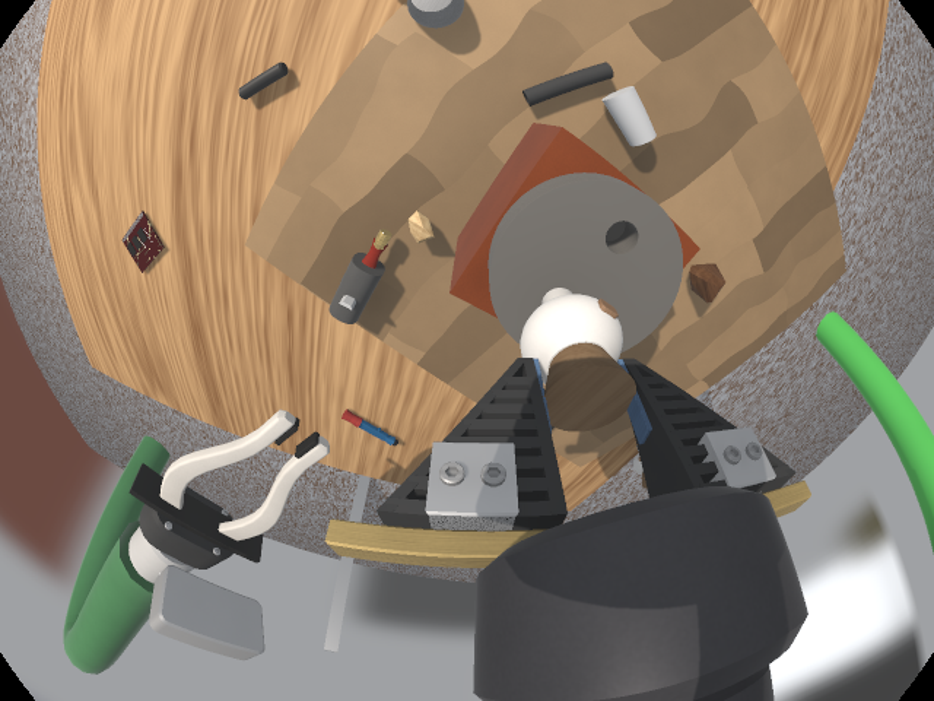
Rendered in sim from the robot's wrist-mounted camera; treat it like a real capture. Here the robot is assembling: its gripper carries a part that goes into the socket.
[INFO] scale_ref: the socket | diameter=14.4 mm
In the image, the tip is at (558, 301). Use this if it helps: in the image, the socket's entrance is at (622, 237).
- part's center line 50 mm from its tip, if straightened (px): (589, 392)
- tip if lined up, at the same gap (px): (629, 245)
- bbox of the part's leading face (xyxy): [542, 287, 573, 314]
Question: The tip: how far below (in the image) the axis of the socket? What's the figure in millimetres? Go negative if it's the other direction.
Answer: 26
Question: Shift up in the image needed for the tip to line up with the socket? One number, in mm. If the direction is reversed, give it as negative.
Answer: 26
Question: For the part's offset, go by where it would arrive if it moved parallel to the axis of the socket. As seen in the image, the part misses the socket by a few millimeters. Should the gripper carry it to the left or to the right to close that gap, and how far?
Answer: To the right, 25 mm
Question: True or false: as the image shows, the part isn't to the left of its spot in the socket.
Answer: False
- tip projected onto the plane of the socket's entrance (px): (554, 292)
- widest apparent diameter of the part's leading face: 32 px
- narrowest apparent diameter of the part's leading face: 26 px
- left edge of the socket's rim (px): (605, 236)
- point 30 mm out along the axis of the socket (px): (653, 271)
